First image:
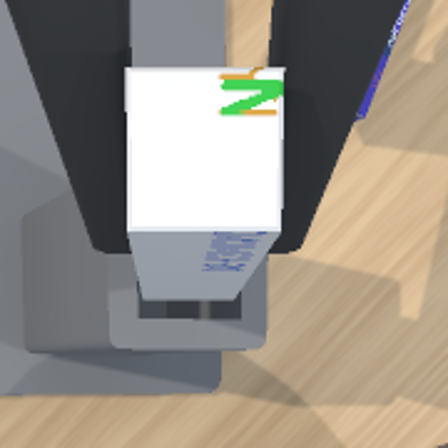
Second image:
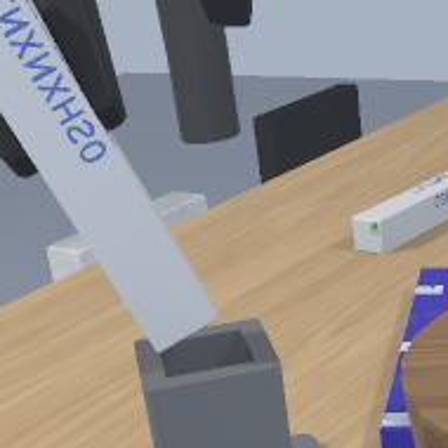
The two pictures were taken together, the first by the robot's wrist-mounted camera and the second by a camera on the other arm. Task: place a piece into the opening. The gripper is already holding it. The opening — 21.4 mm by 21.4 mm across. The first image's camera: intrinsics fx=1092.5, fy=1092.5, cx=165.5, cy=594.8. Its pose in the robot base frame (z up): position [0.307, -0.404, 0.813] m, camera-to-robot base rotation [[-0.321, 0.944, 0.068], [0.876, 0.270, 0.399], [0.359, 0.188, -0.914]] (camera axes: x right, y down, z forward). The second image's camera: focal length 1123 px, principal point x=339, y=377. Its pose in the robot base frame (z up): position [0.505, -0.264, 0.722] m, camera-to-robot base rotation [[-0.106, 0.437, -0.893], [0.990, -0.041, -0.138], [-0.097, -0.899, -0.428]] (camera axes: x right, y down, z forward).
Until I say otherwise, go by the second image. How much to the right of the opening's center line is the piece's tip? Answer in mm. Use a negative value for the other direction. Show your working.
Tip at x=185, y=325, opening at x=204, y=352
Gap along the axis ≈ 7.7 mm
Pushed straight in, it lands at x=190, y=354
Its miss has a component of 14.6 px to the left
Scale that way ≈ 4.1 px/mm
Offset = 14.6 / 4.1 = 3.6 mm
=> -3.6

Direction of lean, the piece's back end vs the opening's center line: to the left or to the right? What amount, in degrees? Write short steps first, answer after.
Tip at x=185, y=325
50 mm back along its center line: x=72, y=145
If it were straight, that would be at x=150, y=119
The difference has a component of 81.6 px to the left
At about 4.54 px/mm, that's 81.6 / 4.54 = 18.0 mm
Its back end leans asin(18.0 / 50) = 21° that way, so its tip points to the right
=> left, 21°

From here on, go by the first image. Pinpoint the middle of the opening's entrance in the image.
x=190, y=261

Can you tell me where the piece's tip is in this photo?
x=188, y=252

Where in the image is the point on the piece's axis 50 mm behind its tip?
x=196, y=205

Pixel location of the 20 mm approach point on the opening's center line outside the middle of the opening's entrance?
x=234, y=250

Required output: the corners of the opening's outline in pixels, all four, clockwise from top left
x=137, y=198, x=242, y=204, x=240, y=320, x=137, y=318

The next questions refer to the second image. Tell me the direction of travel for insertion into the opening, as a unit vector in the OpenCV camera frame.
[0.10, 0.90, 0.43]

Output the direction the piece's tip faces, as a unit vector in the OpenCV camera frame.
[0.44, 0.78, 0.44]

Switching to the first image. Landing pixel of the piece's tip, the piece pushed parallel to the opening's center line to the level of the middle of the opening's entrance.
x=173, y=256
